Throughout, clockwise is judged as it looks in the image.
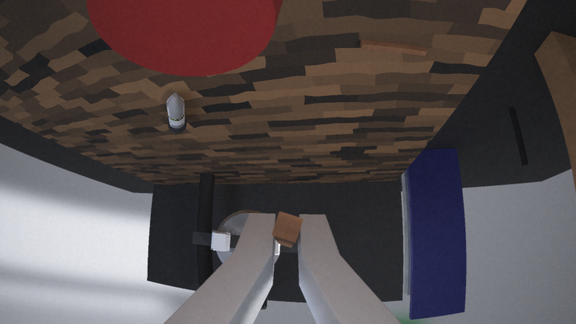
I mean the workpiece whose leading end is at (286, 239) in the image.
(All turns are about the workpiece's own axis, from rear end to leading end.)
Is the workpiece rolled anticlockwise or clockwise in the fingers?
Clockwise
